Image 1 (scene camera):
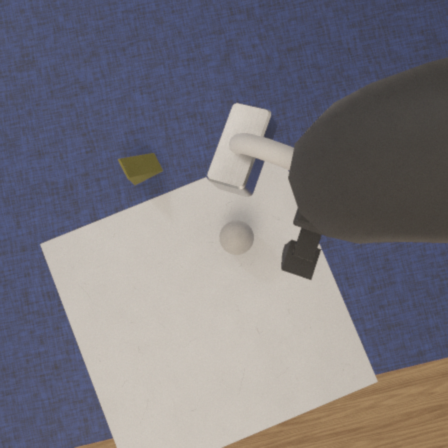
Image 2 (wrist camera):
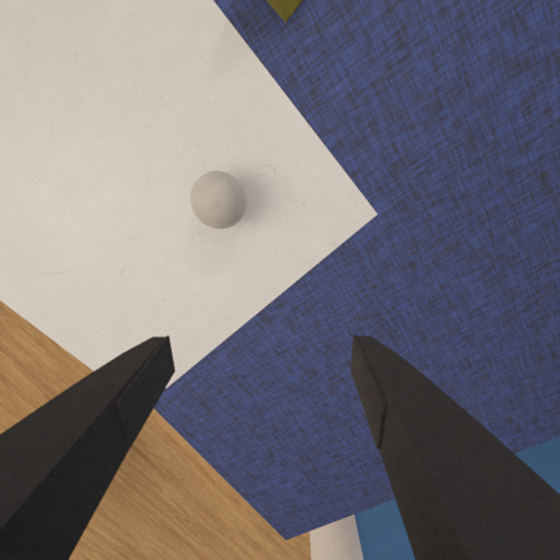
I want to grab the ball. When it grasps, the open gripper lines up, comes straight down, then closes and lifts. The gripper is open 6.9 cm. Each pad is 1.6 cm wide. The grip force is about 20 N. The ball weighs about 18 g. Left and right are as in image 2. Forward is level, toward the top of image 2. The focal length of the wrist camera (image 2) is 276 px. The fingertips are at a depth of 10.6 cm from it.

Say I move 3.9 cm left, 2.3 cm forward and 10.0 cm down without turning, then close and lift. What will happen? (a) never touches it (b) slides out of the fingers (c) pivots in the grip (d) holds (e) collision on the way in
a

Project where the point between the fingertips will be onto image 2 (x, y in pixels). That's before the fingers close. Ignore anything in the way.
(216, 241)

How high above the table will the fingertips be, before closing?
2.6 cm
